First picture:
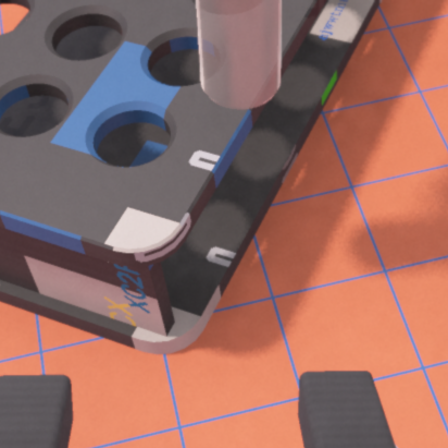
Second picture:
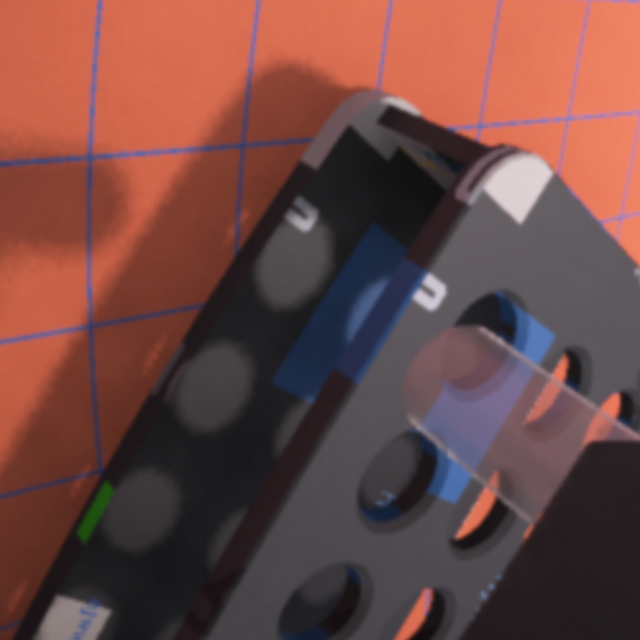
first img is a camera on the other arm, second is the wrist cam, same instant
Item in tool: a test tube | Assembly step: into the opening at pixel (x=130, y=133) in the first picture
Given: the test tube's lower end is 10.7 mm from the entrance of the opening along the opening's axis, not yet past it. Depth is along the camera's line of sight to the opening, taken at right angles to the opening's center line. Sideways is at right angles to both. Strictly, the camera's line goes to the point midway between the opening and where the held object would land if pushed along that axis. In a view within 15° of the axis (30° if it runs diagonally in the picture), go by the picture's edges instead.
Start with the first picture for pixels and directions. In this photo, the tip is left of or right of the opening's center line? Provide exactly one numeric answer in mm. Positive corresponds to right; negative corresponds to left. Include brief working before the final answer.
Tip at [240, 86], opening at [130, 133]
Gap along the axis ≈ 10.7 mm
Pushed straight in, it lands at [246, 138]
Its miss has a component of 113.1 px right
Scale that way ≈ 6.59 px/mm
Offset = 113.1 / 6.59 = 17.2 mm
So: 17.2
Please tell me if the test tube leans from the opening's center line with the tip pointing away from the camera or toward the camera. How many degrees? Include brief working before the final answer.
Tip at [240, 86]
10 mm back along its center line: [239, 27]
If it were straight, that would be at [234, 30]
The difference has a component of 3.0 px away from the camera
At about 4.93 px/mm, that's 3.0 / 4.93 = 0.6 mm
Its back end leans asin(0.6 / 10) = 3° that way, so its tip points toward the camera
So: Toward, 3°
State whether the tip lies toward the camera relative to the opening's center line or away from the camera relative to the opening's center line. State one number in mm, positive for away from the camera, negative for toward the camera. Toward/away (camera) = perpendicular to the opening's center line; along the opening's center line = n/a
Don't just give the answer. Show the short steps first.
The first picture: tip at [240, 86], opening at [130, 133]
The second picture: tip at [447, 374], opening at [486, 346]
Let g be the gap along the axis, d the offset away from the first picture's camera, and s the offset to the right in the first picture
s ≈ 17.2 mm
In the first picture it looks 3.0 mm out along the axis: 0.71 g + 0.7 d - 0.05 s = 3.0
In the second picture it looks 4.2 mm across the axis (down is positive): 0.86 d + 0.5 s = 4.2
Solving: g = 10.5 mm, d = -5.1 mm
So: -5.1
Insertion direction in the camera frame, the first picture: [0.07, 0.60, 0.80]
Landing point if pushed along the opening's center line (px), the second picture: [375, 328]
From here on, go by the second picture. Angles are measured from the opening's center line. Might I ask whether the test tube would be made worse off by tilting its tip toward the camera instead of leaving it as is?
No
